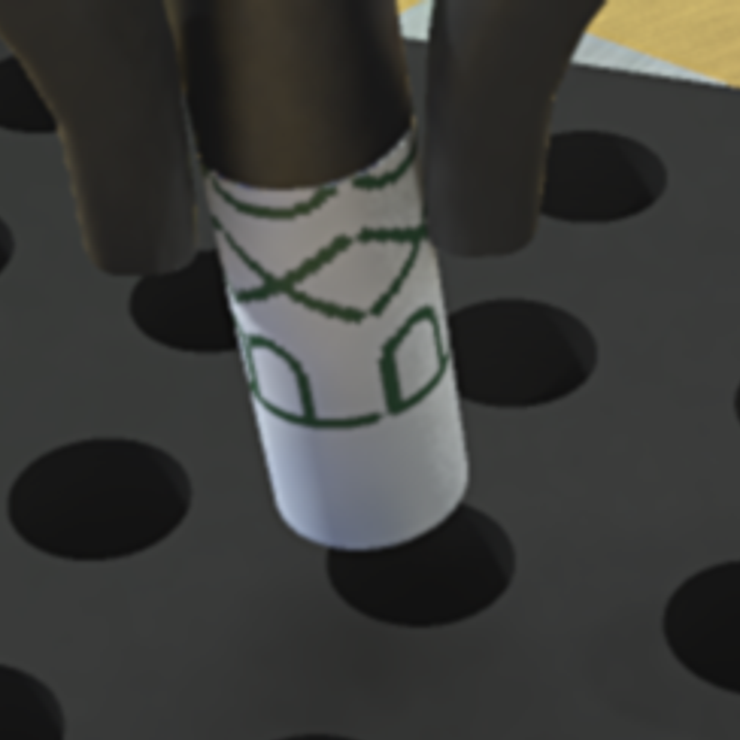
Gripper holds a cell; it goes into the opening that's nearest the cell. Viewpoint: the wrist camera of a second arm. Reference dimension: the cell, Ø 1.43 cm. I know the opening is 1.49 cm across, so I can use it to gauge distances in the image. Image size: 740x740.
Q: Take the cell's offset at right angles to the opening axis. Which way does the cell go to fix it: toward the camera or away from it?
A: Away from the camera, 3 mm.
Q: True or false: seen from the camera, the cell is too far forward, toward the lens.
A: True
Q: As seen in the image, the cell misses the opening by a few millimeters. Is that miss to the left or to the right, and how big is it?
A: To the left, 4 mm
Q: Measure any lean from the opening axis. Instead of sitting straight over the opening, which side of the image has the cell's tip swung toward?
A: Right
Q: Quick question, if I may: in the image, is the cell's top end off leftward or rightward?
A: It is off 6.4° leftward.
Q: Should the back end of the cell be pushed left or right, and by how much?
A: Right, 6.4°
